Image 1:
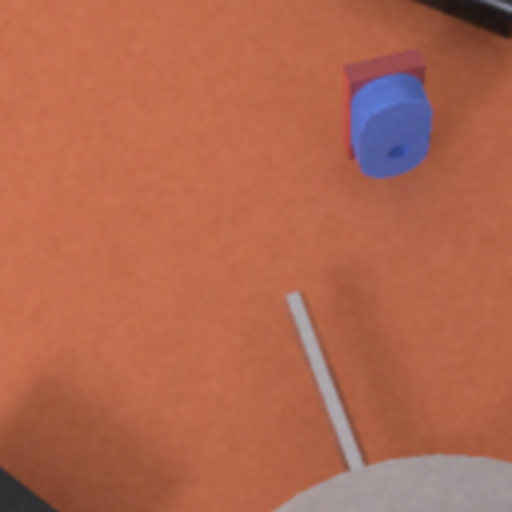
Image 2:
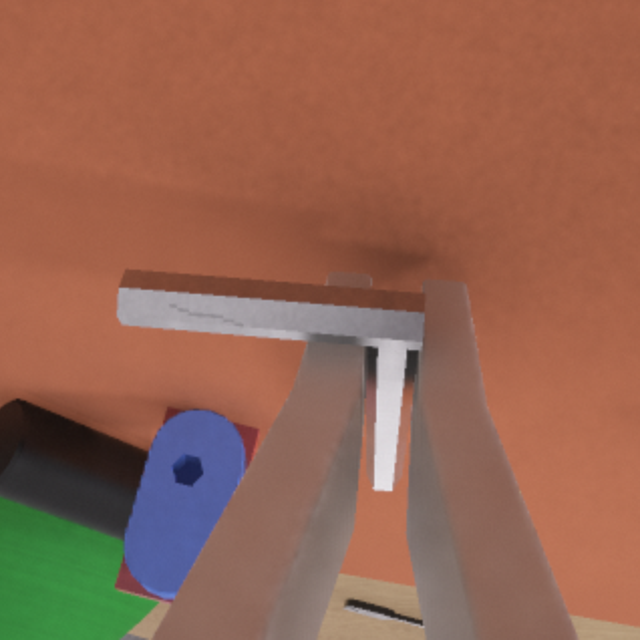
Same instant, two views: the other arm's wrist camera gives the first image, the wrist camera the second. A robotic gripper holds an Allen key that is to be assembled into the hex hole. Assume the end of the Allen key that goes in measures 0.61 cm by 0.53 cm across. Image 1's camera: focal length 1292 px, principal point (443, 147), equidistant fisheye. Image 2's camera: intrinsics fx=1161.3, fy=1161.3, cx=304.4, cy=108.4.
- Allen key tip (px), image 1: (293, 296)
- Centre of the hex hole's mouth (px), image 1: (399, 151)
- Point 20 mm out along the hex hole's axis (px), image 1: (423, 215)
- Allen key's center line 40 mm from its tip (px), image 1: (347, 441)
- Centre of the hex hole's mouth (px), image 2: (187, 470)
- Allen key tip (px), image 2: (383, 474)
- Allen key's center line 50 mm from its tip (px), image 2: (389, 399)
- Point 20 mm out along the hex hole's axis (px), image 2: (177, 447)
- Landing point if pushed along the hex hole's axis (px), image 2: (374, 507)
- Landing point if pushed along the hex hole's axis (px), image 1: (260, 189)

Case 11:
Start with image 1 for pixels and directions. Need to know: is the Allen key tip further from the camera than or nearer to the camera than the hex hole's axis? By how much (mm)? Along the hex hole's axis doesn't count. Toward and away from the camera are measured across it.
Nearer, 4.0 mm

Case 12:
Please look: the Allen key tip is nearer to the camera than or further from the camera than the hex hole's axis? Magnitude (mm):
Nearer, 4.0 mm

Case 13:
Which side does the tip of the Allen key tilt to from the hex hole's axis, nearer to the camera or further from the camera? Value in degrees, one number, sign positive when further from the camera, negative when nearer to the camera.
0

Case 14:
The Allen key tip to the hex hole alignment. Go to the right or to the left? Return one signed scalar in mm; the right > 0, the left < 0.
36.8

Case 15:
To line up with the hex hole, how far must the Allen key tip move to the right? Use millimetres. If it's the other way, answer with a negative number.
36.8

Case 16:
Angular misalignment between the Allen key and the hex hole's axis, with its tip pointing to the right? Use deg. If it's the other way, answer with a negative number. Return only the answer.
-3
